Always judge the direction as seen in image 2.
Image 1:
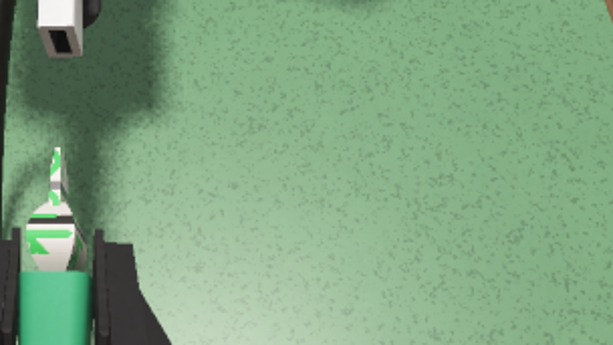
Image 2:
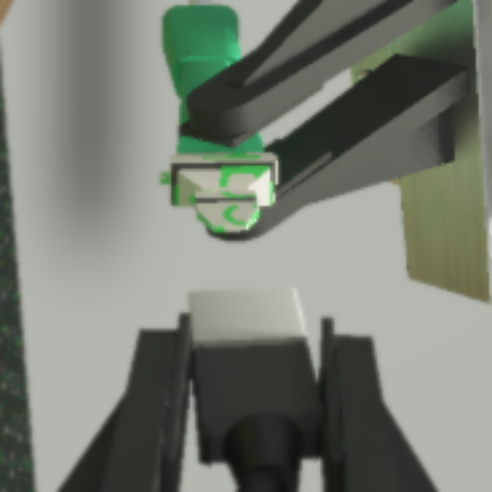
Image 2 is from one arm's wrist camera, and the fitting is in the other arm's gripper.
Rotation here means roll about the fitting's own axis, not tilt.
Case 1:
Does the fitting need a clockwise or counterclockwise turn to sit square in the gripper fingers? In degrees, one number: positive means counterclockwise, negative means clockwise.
+8.1
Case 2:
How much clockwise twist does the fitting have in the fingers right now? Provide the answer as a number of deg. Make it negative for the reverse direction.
+8.1
